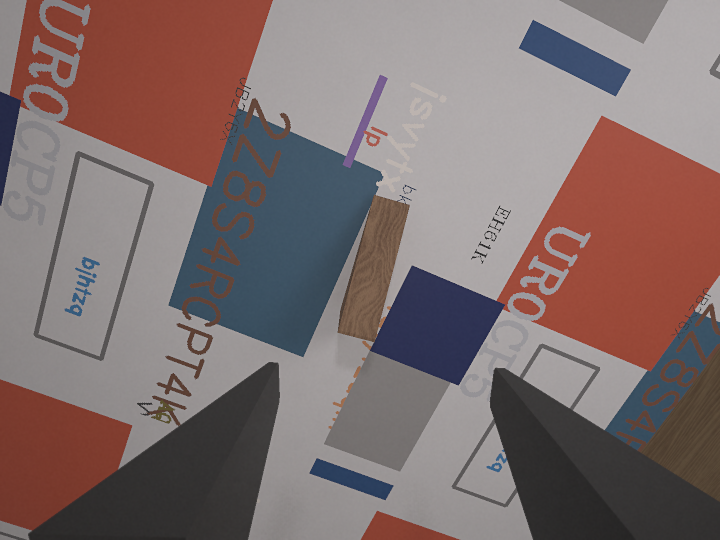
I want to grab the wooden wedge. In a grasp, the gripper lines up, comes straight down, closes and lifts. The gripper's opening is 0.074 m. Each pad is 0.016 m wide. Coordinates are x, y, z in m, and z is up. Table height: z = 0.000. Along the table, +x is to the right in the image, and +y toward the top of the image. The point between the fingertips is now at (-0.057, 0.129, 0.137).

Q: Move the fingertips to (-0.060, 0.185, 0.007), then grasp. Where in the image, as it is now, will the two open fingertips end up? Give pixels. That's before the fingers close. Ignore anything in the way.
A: (308, 175) and (436, 178)

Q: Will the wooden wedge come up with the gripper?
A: No

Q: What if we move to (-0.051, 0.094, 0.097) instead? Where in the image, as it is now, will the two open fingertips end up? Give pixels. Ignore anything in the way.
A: (312, 401) and (474, 405)

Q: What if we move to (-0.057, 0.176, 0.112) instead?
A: (284, 233) and (485, 237)

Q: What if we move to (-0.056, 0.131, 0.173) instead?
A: (260, 448) and (531, 454)

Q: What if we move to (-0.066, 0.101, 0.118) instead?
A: (270, 417) and (452, 421)
